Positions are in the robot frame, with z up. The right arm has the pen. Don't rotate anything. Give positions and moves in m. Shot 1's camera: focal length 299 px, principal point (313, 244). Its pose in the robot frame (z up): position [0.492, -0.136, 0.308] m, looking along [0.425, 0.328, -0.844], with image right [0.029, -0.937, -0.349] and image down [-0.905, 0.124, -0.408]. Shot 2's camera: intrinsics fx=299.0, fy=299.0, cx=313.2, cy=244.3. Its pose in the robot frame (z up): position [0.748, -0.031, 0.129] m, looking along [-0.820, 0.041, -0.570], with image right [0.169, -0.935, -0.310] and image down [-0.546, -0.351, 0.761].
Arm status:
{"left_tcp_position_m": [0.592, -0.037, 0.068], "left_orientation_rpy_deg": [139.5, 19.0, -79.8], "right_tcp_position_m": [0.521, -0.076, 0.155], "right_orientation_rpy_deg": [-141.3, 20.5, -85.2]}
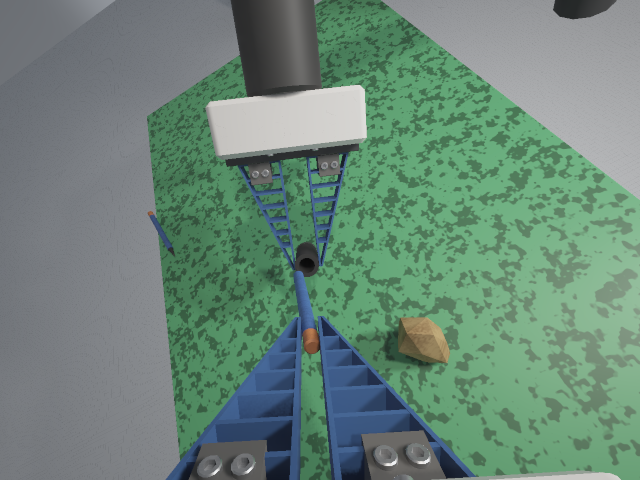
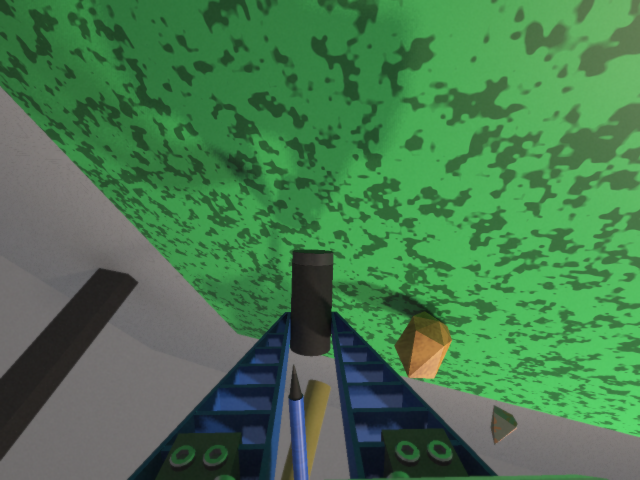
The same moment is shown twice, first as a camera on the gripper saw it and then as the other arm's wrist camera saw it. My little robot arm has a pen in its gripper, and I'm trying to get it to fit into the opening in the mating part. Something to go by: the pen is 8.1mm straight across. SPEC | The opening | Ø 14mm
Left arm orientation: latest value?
[139.5, 19.0, -79.8]

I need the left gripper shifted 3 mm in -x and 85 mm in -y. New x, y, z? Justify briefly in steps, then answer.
Now at [0.592, -0.037, 0.068]
Move by [-0.003, -0.085, 0.000]
x: 0.592 - 0.003 = 0.589
y: -0.037 - 0.085 = -0.122
z: 0.068 + 0.000 = 0.068
=> [0.589, -0.122, 0.068]
